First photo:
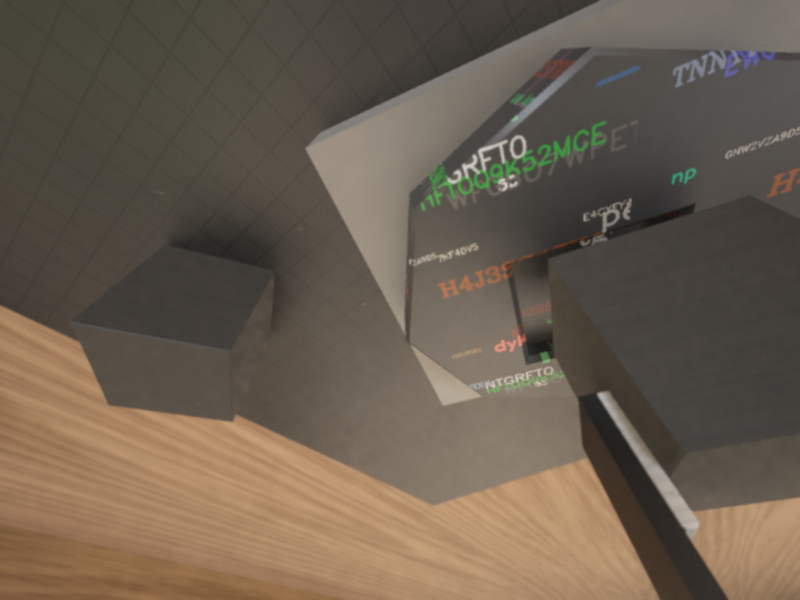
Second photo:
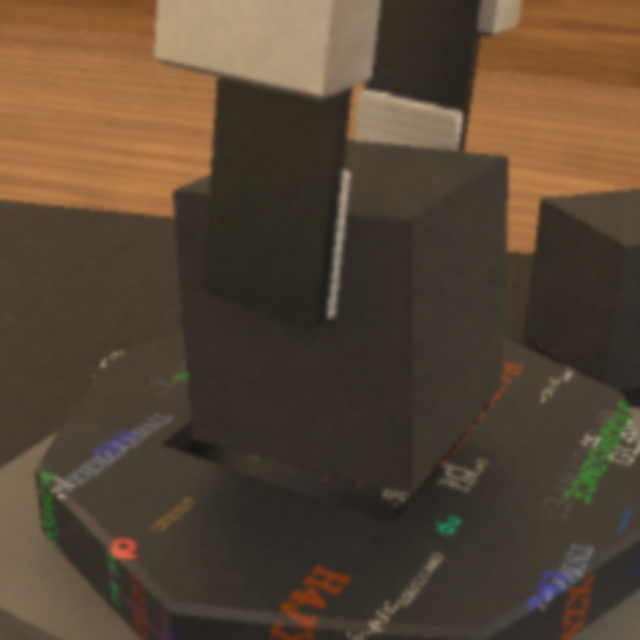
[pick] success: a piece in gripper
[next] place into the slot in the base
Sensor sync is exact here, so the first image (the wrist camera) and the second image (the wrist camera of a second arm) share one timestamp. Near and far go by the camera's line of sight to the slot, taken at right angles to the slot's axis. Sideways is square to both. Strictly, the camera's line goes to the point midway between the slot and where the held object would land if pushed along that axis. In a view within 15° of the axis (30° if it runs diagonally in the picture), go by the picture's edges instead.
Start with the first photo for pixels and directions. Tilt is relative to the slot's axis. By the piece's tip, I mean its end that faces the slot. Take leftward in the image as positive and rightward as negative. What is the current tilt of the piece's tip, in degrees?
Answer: -2°
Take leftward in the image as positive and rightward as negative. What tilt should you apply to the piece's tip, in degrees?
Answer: 2°
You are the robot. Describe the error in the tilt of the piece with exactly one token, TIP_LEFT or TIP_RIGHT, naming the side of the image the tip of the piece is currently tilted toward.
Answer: TIP_RIGHT
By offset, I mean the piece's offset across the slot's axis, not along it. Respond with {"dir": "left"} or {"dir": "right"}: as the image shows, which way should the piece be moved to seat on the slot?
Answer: {"dir": "left"}
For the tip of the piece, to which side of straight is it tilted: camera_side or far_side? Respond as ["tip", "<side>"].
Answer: ["tip", "camera_side"]
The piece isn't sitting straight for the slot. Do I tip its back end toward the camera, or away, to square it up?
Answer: Toward
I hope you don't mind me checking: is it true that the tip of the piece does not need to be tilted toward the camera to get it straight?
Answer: Yes
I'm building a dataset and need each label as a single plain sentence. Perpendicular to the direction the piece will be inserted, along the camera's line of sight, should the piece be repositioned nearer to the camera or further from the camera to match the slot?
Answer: It should be repositioned further from the camera.
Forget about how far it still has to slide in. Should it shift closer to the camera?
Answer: No
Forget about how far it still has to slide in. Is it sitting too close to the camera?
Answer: Yes
